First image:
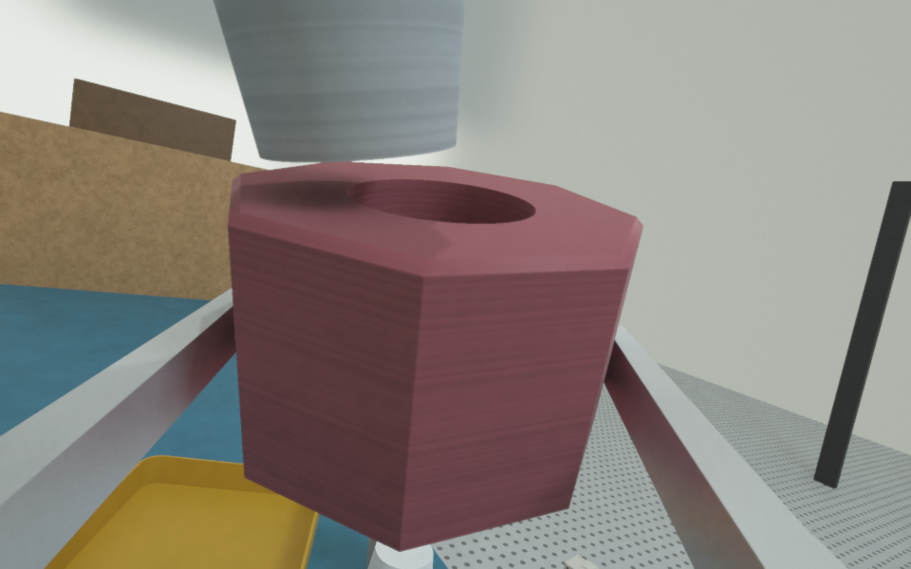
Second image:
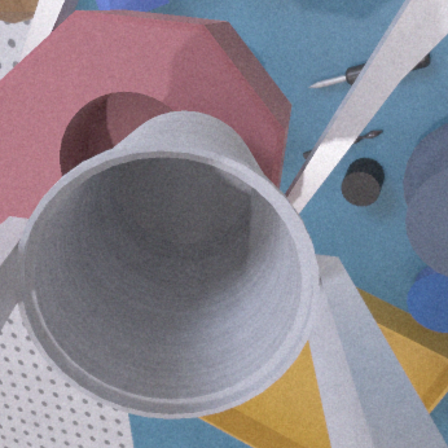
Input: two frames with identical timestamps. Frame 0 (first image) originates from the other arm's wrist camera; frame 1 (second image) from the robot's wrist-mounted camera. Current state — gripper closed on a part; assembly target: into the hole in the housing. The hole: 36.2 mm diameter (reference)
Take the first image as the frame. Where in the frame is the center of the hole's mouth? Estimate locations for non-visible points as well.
(442, 198)
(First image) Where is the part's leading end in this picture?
(360, 148)
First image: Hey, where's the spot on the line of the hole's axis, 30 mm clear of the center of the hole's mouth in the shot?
(459, 24)
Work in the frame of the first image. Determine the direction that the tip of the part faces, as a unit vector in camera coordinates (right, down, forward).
[0.04, 0.93, 0.37]
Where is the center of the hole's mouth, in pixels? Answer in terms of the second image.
(128, 164)
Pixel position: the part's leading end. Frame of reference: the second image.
(185, 180)
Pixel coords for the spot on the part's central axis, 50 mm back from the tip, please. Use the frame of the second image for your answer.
(169, 273)
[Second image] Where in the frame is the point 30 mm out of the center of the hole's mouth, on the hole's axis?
(90, 195)
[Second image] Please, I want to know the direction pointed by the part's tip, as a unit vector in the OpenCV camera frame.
[0.04, -0.35, 0.94]
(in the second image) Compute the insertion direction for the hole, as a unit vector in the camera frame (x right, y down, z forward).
[0.17, -0.28, 0.94]
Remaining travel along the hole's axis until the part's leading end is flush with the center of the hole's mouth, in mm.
8 mm
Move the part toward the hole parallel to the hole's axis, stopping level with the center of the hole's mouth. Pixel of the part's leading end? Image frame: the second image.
(191, 172)
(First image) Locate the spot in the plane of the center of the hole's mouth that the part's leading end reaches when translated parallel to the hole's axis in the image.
(358, 196)
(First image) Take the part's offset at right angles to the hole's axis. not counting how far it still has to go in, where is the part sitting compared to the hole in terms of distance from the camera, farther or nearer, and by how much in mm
nearer, 5 mm
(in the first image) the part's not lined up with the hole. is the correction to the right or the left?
to the right
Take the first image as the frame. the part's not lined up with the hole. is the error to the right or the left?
to the left
